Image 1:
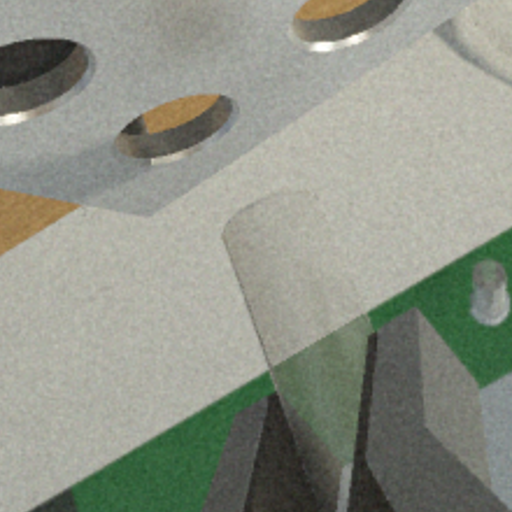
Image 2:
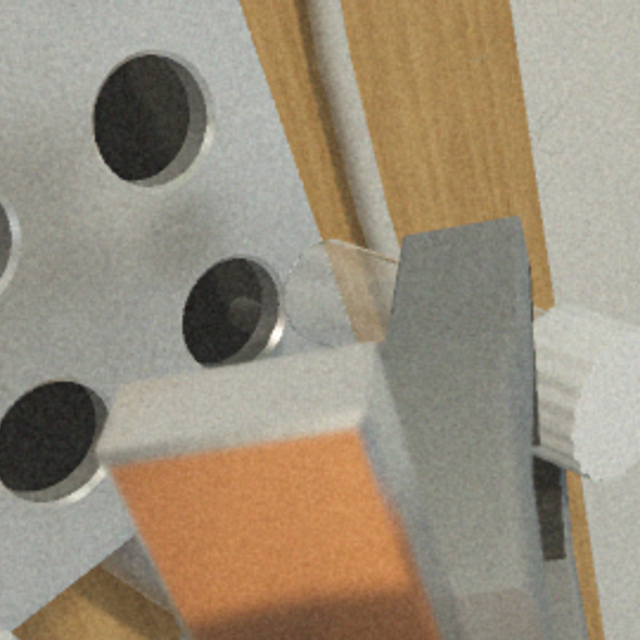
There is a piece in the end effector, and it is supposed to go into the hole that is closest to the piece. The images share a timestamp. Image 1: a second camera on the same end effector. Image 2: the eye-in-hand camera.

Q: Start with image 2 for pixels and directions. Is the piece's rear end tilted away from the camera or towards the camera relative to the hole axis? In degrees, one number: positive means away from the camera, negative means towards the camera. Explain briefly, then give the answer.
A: If it were straight, the piece would be seen about 43° from end-on
It's seen about 43° from end-on
Its rear end leans 43 - 43 = 0°
Answer: 0
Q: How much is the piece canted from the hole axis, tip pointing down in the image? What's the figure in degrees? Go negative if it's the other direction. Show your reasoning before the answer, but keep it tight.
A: Tip at (321, 289)
50 mm back along its center line: (616, 403)
If it were straight, that would be at (616, 399)
The difference has a component of 2.8 px down in the image
At about 9.14 px/mm, that's 2.8 / 9.14 = 0.3 mm
Its rear end leans asin(0.3 / 50) = 0° that way
Answer: 0
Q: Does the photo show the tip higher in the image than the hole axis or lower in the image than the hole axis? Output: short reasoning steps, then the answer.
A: Tip at (321, 289), hole at (235, 317)
Gap along the axis ≈ 15.6 mm
Pushed straight in, it lands at (250, 263)
Its miss has a component of 55.7 px up in the image
Scale that way ≈ 7.06 px/mm
Offset = 55.7 / 7.06 = 7.9 mm
Answer: Higher
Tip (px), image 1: (269, 213)
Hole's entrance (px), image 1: (176, 130)
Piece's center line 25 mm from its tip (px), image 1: (336, 388)
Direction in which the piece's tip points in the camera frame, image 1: [-0.39, -0.79, 0.47]
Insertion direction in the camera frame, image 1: [-0.40, -0.79, 0.47]
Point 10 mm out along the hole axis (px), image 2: (279, 335)
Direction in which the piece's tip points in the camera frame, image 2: [-0.73, -0.30, 0.61]
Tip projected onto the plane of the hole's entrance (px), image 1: (231, 116)
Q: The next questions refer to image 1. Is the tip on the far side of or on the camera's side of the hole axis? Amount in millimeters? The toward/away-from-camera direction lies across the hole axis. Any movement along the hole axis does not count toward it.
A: Far side, 2.0 mm
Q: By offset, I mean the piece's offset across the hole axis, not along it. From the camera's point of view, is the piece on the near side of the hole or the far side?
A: The far side.
